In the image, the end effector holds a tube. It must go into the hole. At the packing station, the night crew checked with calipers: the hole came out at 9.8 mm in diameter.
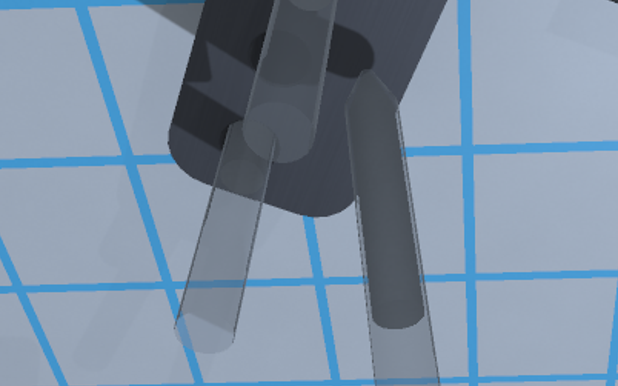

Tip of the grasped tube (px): [367, 73]
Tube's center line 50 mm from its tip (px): [401, 335]
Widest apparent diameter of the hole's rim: 62 px
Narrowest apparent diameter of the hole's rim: 53 px
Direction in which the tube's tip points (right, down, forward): [-0.13, -0.84, 0.53]
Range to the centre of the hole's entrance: 17.0 cm
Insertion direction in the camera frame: [0.00, -0.71, 0.70]
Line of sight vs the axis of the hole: 31.0°
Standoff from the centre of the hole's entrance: 2.8 mm
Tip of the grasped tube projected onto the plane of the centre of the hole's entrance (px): [368, 64]
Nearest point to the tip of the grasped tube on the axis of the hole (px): [278, 68]
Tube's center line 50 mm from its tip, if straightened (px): [344, 284]
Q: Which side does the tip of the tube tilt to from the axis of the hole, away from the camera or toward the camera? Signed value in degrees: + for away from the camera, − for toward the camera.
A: -10.4
